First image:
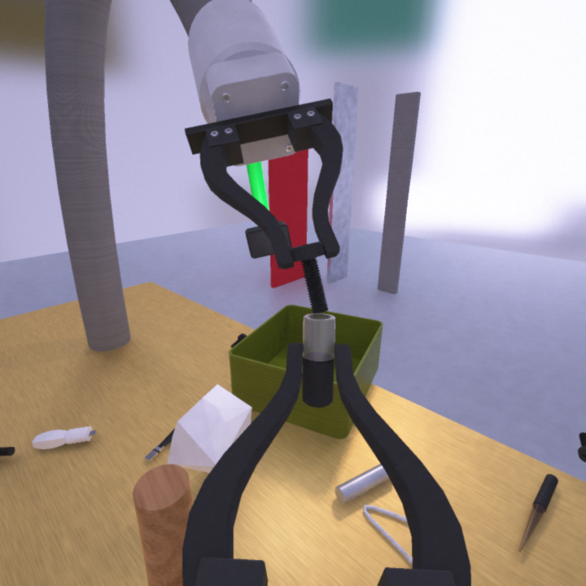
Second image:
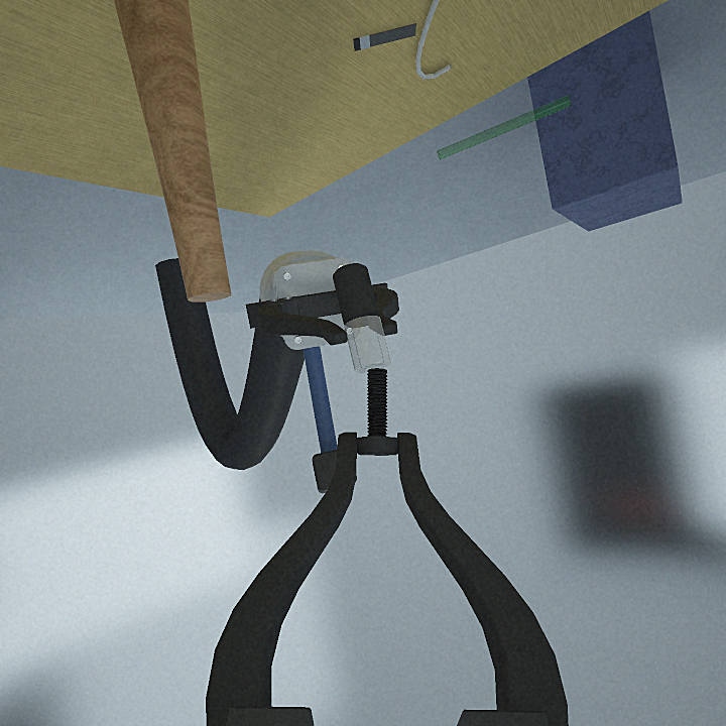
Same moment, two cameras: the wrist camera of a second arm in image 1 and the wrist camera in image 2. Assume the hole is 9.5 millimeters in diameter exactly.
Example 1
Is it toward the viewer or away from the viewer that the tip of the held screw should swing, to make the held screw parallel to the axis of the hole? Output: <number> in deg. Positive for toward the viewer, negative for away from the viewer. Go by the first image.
1
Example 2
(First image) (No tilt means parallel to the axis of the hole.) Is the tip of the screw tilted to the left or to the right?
The tip is tilted to the right.
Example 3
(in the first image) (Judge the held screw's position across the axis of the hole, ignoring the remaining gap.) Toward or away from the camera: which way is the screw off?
Away from the camera
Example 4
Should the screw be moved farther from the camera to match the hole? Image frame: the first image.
No
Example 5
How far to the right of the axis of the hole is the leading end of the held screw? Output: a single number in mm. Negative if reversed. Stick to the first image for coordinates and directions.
0.4
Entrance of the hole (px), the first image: (319, 316)
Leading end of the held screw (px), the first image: (320, 311)
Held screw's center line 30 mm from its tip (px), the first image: (306, 248)
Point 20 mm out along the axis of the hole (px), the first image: (320, 273)
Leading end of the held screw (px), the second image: (377, 370)
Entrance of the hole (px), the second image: (373, 367)
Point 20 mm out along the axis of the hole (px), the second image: (385, 417)
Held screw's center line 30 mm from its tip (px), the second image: (377, 450)
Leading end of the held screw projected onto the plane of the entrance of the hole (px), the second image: (376, 365)
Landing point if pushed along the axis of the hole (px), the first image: (320, 315)
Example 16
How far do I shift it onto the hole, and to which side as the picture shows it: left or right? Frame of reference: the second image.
1.3 mm to the left
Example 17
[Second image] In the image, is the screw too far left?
No
